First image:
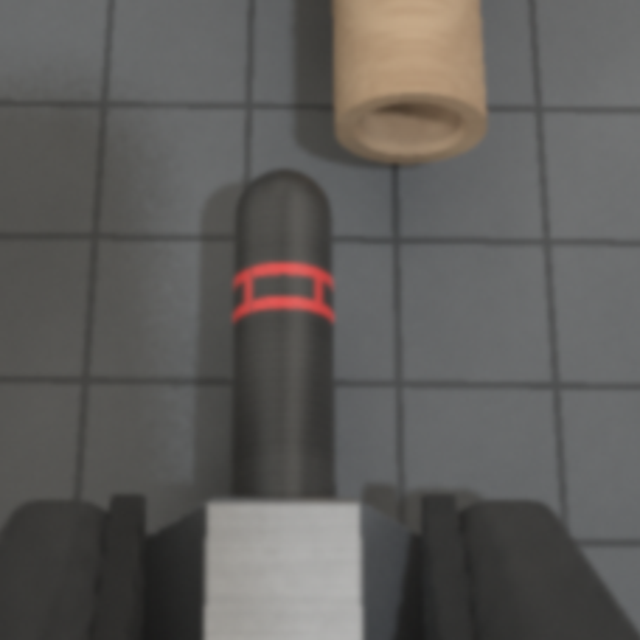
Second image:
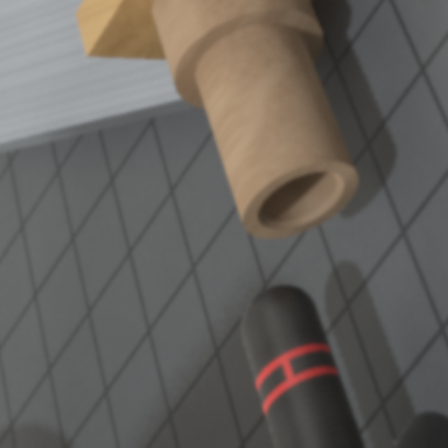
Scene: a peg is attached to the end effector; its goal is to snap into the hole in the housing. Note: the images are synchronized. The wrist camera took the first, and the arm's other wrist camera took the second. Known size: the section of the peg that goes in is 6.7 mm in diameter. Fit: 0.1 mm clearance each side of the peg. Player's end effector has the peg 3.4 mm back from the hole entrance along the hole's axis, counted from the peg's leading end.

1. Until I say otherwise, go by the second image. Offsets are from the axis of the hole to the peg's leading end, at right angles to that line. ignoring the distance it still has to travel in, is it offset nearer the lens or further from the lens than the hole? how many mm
further from the lens, 7.4 mm
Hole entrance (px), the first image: (411, 129)
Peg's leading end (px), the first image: (283, 174)
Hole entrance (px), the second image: (301, 200)
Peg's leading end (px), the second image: (270, 293)
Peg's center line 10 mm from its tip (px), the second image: (300, 385)
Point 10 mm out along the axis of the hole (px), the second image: (333, 288)
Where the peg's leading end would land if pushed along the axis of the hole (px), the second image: (260, 264)
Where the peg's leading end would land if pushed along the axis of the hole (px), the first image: (283, 132)
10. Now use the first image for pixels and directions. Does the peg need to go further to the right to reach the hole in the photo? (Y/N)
Y
